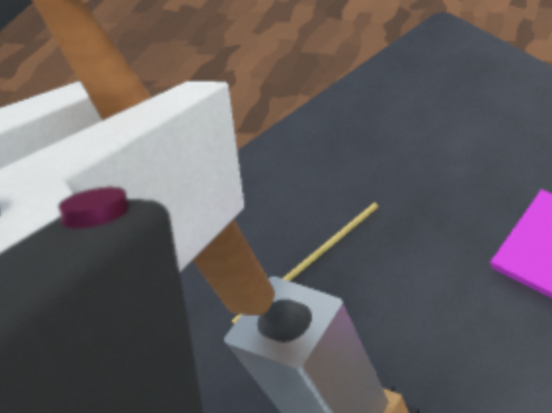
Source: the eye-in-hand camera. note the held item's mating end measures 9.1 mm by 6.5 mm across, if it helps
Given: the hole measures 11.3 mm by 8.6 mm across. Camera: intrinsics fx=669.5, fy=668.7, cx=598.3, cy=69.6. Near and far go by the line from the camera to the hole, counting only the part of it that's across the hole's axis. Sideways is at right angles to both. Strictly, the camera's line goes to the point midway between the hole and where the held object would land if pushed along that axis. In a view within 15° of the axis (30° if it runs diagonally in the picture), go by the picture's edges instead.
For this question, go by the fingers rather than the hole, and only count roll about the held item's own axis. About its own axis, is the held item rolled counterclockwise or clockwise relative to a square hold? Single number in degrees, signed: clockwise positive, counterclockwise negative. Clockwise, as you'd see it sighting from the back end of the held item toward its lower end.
-4
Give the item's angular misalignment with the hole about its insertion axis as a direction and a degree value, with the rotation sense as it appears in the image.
anticlockwise 20 deg
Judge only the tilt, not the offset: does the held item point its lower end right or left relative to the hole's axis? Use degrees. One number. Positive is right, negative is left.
0
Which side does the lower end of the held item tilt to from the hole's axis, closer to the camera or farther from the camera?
Farther
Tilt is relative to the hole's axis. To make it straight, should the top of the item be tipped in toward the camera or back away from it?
It should be tipped 4 degrees back away from the camera.
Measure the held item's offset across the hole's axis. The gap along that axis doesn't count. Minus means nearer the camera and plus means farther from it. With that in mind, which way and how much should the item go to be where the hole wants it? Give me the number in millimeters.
-3.1 mm
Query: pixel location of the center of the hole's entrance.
[284, 320]
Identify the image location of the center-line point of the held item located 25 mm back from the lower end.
[216, 245]
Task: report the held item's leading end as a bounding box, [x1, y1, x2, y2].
[241, 297, 270, 315]
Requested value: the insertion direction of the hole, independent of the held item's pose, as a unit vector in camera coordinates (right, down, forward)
[-0.04, 0.72, 0.69]
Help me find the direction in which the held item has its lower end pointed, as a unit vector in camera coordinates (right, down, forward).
[-0.09, 0.69, 0.72]
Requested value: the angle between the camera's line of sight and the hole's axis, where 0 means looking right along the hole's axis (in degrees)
33
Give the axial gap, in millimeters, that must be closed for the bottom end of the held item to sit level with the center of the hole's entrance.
5.4 mm
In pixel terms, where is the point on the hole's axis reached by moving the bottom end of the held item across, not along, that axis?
[277, 307]
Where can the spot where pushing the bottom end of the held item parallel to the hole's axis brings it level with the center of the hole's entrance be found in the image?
[264, 318]
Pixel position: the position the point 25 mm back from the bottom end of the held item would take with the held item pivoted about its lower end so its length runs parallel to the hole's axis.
[211, 238]
